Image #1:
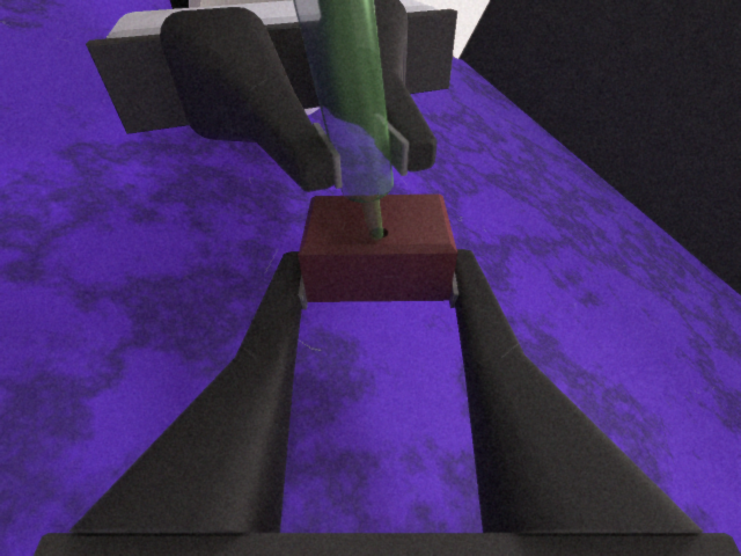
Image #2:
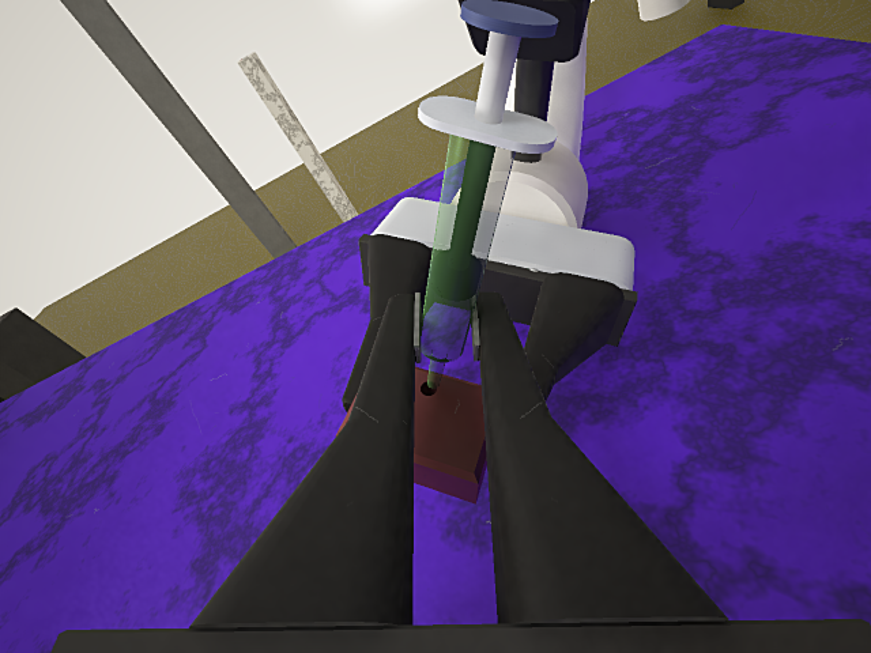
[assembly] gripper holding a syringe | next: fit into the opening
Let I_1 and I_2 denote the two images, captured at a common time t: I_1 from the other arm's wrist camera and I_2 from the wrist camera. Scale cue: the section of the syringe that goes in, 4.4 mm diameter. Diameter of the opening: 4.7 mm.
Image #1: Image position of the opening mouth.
[379, 232]
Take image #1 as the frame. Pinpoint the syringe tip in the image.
[376, 235]
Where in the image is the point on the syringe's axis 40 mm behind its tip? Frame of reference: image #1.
[347, 74]
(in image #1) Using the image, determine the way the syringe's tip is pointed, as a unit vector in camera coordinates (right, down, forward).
[0.14, 0.60, 0.79]
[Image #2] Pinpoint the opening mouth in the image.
[428, 388]
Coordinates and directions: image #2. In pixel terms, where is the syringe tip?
[433, 383]
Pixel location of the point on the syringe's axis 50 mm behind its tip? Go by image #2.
[464, 233]
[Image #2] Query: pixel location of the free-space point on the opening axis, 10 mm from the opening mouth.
[426, 369]
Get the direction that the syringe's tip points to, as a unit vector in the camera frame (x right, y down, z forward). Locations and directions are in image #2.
[-0.13, 0.70, 0.70]
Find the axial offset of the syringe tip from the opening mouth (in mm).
0.5 mm
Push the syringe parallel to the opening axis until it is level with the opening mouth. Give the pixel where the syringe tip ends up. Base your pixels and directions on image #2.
[433, 384]
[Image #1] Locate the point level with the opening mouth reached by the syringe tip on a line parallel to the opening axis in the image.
[376, 236]
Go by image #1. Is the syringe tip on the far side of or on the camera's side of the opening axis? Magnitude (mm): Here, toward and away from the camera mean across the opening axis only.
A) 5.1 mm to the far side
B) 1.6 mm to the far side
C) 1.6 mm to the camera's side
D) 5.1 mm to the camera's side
C
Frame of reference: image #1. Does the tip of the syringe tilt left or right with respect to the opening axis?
right
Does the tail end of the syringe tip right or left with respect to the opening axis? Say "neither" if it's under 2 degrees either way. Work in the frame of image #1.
left
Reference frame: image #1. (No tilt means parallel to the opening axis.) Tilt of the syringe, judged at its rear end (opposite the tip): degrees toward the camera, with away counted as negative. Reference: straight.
10°
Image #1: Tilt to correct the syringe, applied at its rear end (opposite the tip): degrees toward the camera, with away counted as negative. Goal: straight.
-10°
